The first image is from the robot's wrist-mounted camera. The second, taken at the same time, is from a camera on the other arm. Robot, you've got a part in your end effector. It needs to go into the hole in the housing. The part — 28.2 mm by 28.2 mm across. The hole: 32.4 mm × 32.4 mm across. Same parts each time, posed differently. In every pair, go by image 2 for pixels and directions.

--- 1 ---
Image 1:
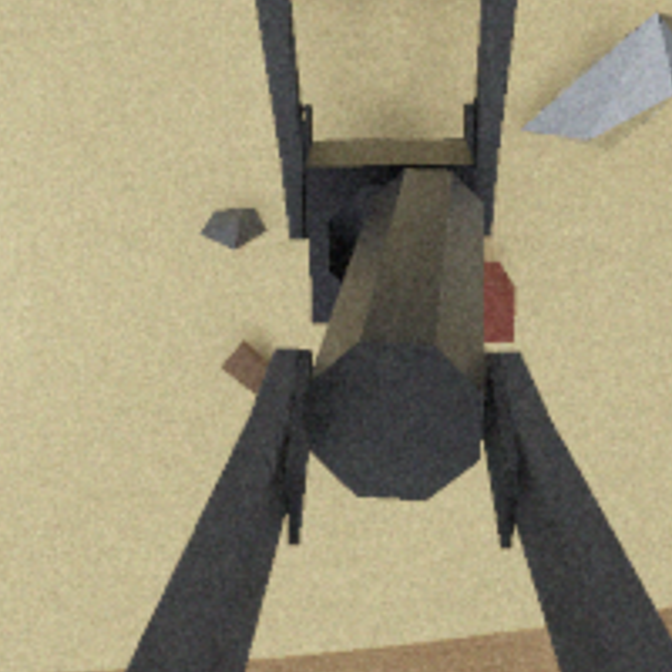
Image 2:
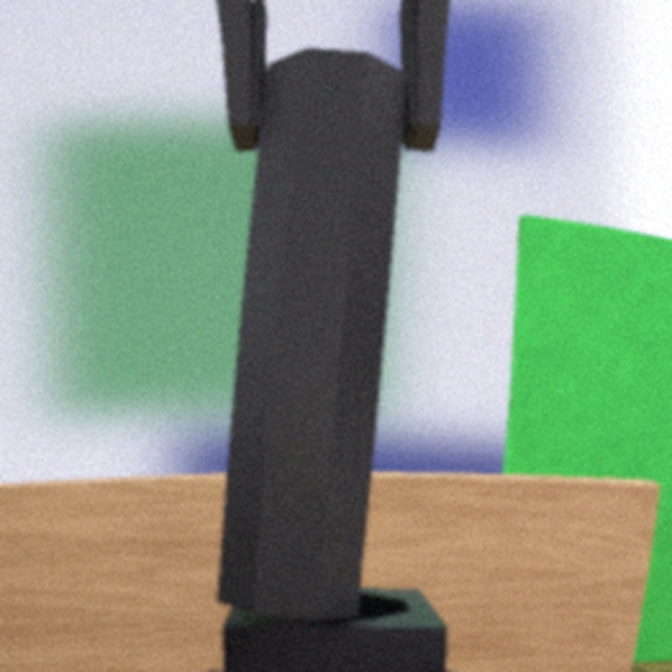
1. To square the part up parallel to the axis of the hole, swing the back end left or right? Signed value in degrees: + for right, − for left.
-5

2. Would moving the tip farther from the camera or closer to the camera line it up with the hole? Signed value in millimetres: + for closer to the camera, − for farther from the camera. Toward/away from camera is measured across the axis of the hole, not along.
-6.5
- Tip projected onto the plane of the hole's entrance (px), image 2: [288, 610]
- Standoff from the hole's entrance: 1.5 mm

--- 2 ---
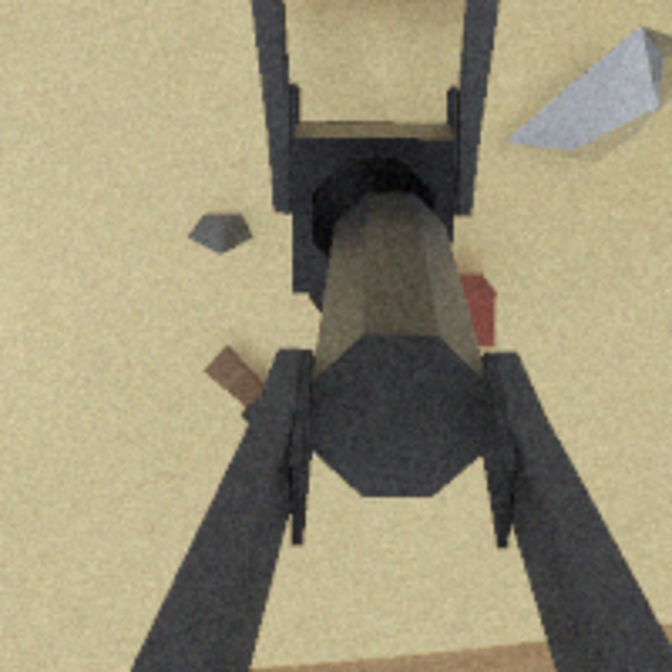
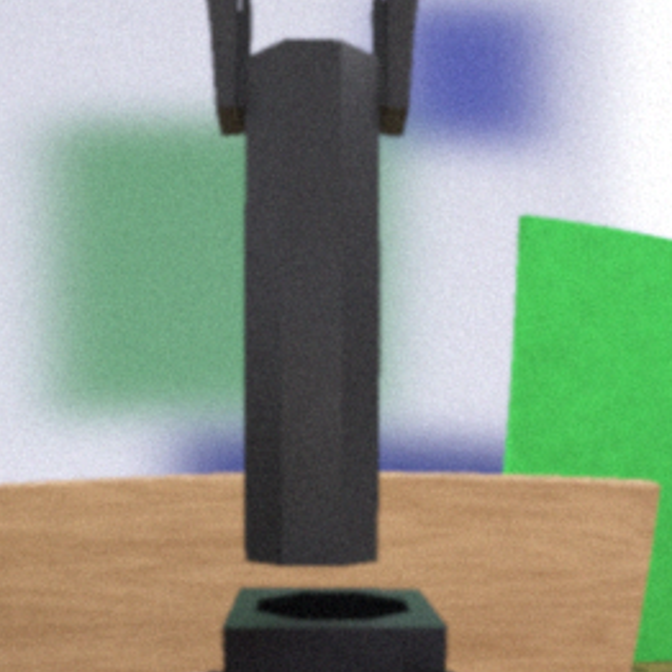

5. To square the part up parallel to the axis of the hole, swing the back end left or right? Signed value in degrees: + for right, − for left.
0

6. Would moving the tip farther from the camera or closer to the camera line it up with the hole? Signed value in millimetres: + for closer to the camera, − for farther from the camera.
5.4
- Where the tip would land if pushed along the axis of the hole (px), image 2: [311, 600]
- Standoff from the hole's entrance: 9.4 mm
